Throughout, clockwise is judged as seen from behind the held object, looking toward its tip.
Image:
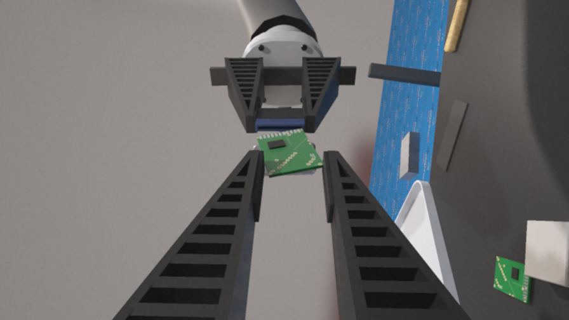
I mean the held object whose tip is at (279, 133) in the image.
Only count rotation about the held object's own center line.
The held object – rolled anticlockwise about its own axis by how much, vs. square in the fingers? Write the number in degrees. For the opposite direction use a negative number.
4
